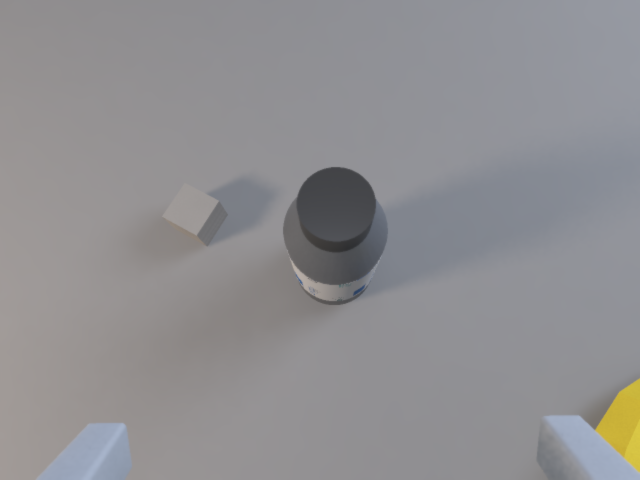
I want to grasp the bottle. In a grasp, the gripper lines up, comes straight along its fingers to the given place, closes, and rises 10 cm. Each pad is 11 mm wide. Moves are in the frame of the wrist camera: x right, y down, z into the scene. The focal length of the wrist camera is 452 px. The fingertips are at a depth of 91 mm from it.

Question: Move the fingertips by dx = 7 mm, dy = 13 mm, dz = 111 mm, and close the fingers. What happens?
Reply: The fingers miss it, and close on air.

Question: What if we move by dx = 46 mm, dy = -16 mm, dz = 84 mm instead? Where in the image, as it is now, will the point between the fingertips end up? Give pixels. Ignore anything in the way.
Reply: [446, 303]

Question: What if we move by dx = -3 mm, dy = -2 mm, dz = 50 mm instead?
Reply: [319, 365]
